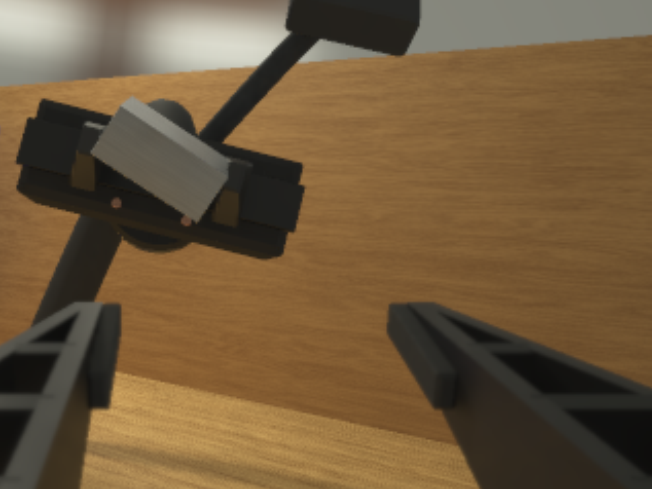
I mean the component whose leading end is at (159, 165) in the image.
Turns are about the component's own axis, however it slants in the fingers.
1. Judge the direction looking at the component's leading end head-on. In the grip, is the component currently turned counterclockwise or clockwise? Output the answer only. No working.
Clockwise
